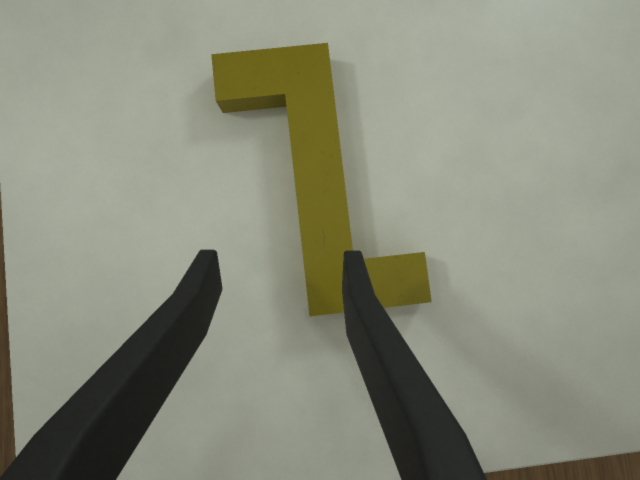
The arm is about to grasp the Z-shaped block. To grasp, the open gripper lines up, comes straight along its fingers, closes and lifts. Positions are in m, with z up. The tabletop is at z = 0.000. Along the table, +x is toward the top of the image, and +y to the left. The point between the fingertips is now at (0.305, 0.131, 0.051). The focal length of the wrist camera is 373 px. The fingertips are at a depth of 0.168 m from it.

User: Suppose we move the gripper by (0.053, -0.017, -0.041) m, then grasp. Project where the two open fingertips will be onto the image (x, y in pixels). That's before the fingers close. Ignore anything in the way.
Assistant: (270, 178) and (366, 179)

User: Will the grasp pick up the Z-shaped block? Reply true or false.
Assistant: true

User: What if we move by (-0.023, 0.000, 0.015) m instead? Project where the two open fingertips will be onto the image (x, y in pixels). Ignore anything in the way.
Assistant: (209, 328) and (345, 328)

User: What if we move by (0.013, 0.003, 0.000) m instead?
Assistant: (213, 242) and (335, 243)

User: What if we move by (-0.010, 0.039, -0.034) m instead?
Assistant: (161, 290) and (264, 290)
